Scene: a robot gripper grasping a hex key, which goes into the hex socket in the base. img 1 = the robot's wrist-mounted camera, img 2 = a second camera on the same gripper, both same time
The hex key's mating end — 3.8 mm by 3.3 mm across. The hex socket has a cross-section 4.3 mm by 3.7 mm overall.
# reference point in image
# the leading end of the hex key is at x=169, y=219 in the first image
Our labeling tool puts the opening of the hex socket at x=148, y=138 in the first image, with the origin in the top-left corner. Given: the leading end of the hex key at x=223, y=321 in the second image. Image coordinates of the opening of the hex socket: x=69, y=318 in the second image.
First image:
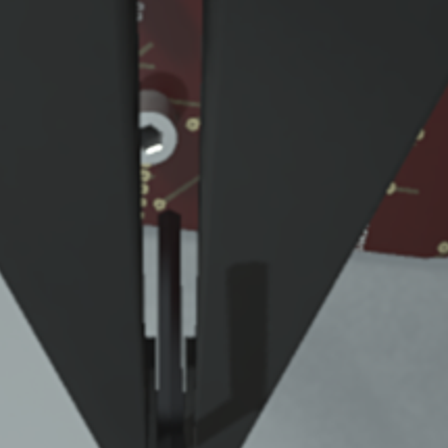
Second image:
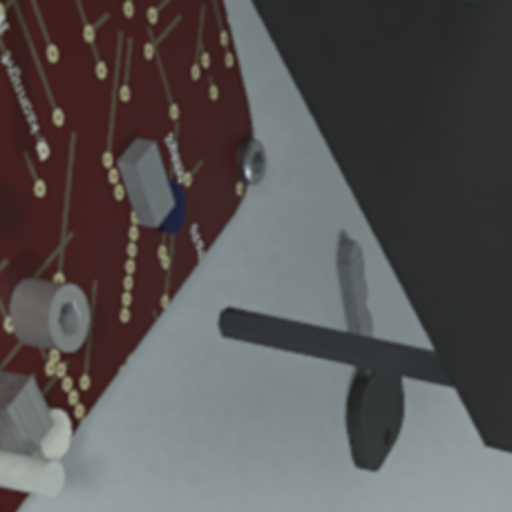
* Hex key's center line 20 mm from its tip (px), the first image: x=169, y=321
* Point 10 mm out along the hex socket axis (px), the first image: x=149, y=179
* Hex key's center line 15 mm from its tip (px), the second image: x=337, y=346
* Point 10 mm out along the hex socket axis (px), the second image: x=140, y=330
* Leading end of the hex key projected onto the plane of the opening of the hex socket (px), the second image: x=75, y=296
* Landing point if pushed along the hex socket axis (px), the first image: x=167, y=131
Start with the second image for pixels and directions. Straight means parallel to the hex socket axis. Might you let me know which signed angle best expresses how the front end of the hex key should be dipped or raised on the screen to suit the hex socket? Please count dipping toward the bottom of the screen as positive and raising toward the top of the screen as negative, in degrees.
+2°
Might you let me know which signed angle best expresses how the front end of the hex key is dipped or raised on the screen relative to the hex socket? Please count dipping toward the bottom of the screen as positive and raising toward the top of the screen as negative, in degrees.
-2°
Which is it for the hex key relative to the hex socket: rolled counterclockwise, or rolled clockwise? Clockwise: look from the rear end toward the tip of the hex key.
Counterclockwise
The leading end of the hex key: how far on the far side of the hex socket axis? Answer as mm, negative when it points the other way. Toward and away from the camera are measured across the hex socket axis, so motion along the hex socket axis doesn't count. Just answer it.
0.9
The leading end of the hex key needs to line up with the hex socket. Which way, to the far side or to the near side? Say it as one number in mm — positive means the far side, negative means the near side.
-0.9
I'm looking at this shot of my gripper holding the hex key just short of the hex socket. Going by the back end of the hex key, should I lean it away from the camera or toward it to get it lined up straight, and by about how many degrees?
Toward the camera, 2°
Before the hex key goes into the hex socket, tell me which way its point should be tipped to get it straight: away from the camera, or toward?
Away
